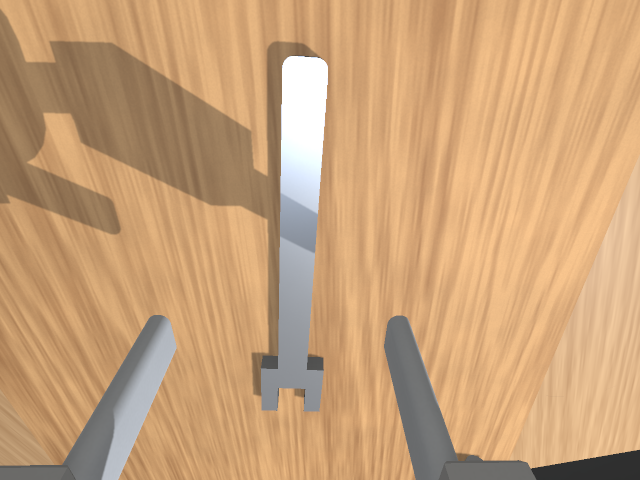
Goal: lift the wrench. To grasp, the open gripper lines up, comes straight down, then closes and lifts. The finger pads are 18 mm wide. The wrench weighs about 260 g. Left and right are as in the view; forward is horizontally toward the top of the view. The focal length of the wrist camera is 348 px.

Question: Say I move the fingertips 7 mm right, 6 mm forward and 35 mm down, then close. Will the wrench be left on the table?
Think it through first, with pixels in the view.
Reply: Open fingertips: (216, 262) and (387, 263)
Their height above the table: 17 mm
Way in: clear.
Between the pads: nothing. They close 7 mm short of it.
Answer: Yes.

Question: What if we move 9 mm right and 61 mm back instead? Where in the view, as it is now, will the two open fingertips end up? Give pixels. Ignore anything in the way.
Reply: (223, 433) and (391, 432)

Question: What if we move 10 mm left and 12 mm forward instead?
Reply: (139, 304) and (360, 304)

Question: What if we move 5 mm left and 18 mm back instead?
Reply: (172, 367) and (368, 366)
